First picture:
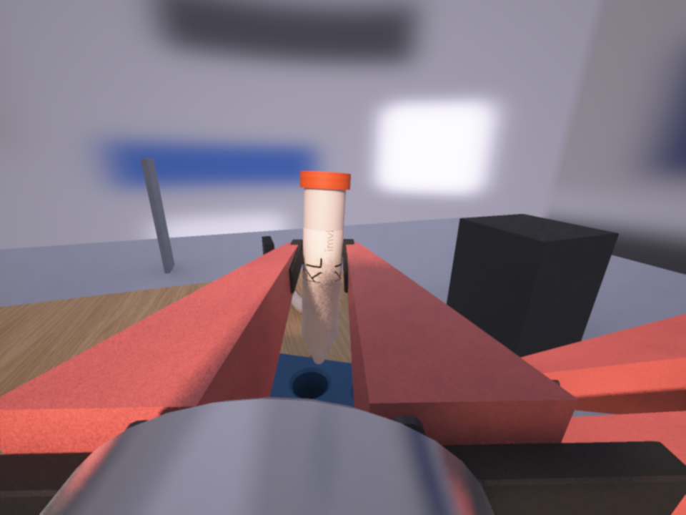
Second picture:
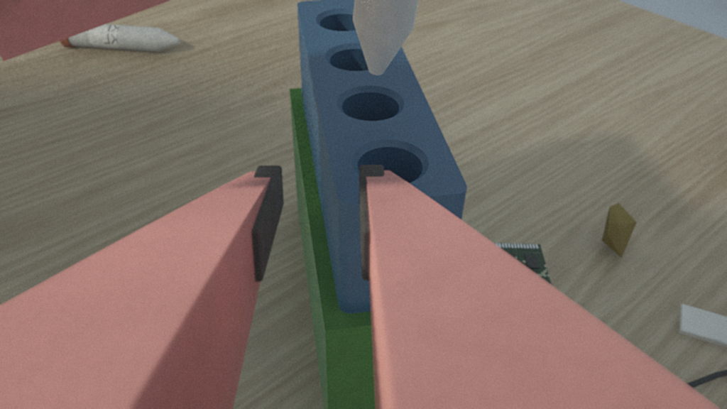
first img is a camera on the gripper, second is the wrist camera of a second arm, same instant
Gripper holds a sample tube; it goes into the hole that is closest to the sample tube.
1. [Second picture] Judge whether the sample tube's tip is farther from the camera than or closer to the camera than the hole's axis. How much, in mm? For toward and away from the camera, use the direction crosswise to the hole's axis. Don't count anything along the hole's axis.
5.6 mm closer

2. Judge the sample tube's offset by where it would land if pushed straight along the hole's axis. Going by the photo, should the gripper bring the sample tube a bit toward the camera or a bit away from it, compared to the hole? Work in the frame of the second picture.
A bit away from the camera, 5.6 mm.

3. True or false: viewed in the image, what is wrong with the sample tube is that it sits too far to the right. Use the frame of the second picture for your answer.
True

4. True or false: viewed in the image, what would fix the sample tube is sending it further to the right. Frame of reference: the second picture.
False

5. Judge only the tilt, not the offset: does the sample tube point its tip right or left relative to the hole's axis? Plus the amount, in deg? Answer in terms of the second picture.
5° left

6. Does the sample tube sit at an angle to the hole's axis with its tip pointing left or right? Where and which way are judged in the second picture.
left
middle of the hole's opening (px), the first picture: (310, 382)
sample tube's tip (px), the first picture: (318, 361)
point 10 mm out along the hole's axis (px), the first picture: (309, 369)
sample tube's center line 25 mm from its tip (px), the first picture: (320, 325)
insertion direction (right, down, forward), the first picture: [-0.02, 0.94, 0.34]
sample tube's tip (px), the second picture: (376, 71)
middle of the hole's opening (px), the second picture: (370, 102)
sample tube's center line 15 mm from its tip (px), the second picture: (381, 34)
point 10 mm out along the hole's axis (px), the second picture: (371, 80)
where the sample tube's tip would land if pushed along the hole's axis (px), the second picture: (374, 110)
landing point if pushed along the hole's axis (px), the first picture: (319, 382)

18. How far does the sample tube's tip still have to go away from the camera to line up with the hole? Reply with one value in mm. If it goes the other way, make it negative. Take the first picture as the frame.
1.0
